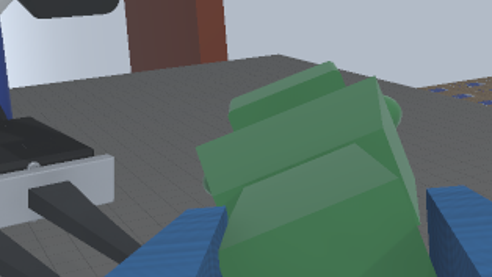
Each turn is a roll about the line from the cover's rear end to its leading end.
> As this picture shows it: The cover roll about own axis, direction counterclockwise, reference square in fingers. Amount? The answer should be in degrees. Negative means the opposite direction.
17

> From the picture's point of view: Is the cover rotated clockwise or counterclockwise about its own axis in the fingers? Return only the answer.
counterclockwise
